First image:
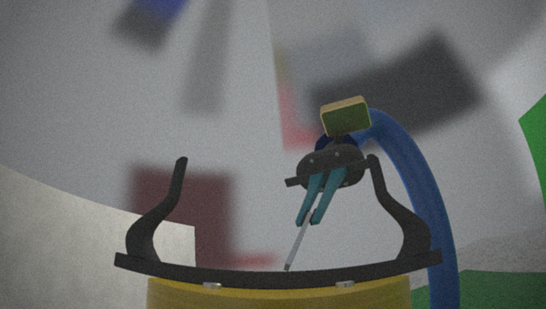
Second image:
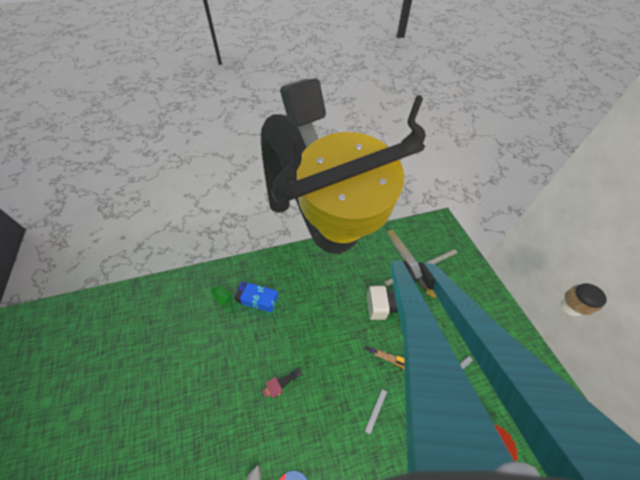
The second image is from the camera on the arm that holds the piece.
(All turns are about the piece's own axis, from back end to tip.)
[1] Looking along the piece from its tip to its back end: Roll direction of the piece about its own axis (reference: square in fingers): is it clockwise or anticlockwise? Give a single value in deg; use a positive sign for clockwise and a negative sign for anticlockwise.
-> 30.8
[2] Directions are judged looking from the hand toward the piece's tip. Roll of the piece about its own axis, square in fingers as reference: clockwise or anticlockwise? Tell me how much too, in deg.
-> Anticlockwise, 30.8°
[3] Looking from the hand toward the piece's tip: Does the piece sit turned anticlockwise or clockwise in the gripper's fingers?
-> Anticlockwise
